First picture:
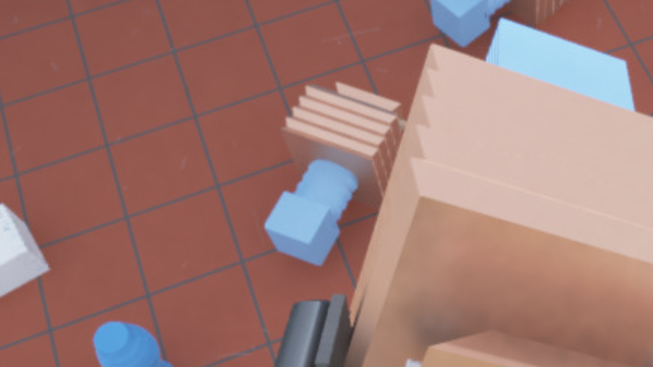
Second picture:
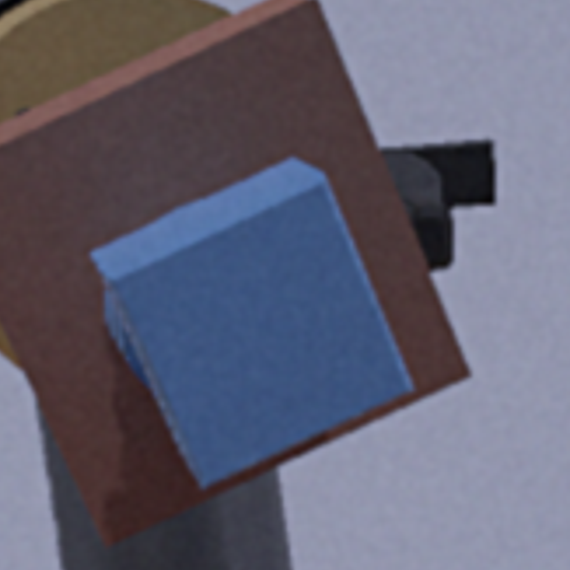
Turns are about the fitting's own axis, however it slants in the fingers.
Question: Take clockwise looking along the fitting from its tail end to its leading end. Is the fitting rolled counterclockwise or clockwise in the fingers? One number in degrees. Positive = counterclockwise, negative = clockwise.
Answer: -20
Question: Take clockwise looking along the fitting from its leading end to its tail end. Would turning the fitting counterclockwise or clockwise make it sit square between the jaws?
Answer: Clockwise
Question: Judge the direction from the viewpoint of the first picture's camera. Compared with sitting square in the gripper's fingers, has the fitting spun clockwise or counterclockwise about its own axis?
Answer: Clockwise
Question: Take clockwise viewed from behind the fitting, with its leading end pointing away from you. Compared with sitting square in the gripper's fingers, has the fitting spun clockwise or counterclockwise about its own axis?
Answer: Clockwise
